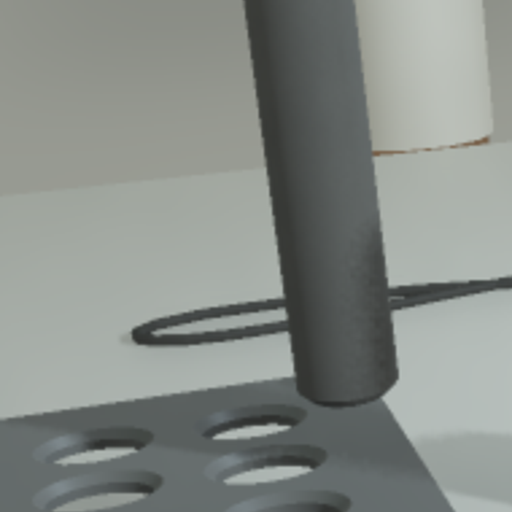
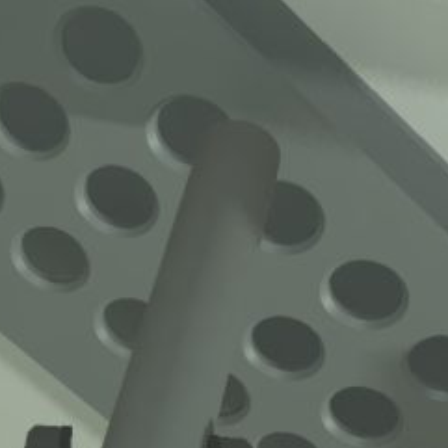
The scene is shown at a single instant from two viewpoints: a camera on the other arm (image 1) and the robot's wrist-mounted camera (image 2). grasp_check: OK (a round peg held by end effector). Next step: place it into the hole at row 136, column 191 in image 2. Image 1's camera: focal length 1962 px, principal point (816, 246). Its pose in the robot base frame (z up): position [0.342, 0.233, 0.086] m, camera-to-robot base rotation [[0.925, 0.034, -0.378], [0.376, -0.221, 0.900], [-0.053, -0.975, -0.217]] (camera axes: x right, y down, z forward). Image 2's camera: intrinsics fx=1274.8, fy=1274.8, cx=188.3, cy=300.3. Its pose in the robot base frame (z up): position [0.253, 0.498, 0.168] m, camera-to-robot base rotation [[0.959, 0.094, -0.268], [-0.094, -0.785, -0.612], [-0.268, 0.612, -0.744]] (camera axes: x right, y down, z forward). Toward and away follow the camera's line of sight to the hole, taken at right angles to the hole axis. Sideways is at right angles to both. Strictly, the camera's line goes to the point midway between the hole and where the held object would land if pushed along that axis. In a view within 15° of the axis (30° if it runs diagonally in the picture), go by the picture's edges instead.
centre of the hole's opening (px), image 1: (266, 463)
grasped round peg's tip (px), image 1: (349, 391)
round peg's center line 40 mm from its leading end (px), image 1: (304, 42)
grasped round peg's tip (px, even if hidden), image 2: (241, 147)
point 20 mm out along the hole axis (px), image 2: (150, 214)
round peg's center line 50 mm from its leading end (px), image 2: (161, 430)
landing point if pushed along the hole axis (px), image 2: (254, 118)
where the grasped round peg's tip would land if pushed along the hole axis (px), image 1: (356, 459)
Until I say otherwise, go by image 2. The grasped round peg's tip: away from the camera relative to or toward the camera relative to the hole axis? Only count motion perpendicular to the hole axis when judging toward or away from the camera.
toward
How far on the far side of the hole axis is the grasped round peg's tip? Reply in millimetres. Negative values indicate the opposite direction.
-7.6
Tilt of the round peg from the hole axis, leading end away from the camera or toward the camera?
toward
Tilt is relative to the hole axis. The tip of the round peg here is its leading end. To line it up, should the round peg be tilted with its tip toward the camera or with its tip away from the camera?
Tilt it 4° with its tip away from the camera.
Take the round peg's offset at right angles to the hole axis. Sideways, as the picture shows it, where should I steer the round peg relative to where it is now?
Further left
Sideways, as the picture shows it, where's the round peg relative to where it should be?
Too far right
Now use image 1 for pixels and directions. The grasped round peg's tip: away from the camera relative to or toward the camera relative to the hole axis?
toward
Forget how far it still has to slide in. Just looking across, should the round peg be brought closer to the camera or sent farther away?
farther away
